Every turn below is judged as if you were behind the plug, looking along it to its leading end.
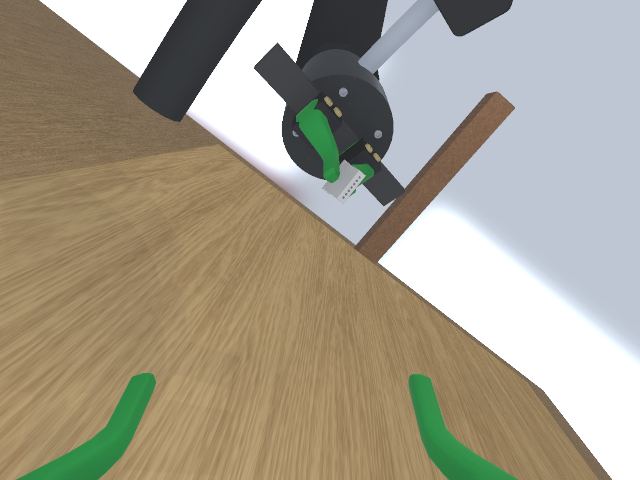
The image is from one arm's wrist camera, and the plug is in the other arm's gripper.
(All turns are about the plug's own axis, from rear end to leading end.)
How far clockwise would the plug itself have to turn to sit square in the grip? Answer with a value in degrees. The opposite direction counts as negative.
-5
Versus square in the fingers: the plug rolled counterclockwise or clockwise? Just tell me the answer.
Clockwise
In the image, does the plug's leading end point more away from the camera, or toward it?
Toward
